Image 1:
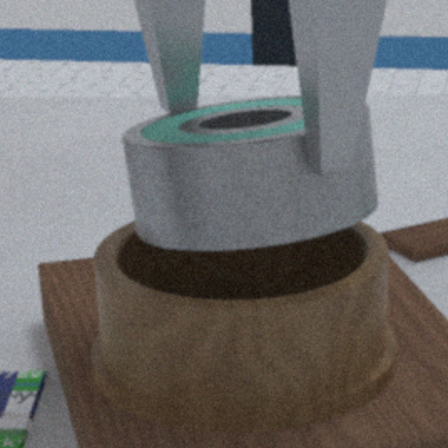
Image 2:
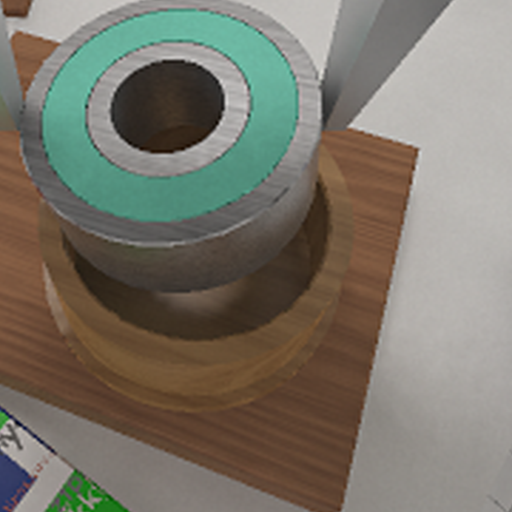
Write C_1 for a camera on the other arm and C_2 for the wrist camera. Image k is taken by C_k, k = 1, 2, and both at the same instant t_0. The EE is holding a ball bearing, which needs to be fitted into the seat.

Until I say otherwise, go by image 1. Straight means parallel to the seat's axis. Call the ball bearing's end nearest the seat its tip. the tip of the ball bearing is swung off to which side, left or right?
right
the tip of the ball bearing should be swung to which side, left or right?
left
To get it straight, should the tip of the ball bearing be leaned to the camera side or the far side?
Lean it 6° to the far side.
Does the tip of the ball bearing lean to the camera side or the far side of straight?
It leans to the camera side, by 6°.
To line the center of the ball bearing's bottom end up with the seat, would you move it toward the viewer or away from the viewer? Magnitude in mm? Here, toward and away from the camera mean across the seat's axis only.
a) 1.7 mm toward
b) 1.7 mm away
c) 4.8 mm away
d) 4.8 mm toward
d
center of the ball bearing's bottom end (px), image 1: x=257, y=215
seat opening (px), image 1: x=241, y=250
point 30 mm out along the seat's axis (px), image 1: x=235, y=84
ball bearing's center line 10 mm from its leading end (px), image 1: x=250, y=161
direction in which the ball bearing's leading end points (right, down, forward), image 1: [0.12, 0.92, 0.38]
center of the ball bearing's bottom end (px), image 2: x=182, y=166
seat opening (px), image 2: x=195, y=207
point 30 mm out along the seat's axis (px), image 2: x=202, y=97
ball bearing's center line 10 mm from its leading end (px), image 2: x=174, y=133
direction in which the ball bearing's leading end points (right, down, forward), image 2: [0.14, 0.51, 0.85]
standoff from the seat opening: 4.7 mm
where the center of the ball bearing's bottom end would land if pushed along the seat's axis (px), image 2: x=181, y=181
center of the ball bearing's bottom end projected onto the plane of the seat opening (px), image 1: x=257, y=240
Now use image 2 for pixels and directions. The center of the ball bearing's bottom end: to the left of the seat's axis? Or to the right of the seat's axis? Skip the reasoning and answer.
left
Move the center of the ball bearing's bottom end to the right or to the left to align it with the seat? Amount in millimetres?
2.6 mm right
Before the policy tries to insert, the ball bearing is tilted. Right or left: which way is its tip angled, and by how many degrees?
Right, 8 degrees
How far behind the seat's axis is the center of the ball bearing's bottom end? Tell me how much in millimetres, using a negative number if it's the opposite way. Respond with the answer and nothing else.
5.1
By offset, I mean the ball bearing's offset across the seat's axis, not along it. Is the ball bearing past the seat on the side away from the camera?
Yes
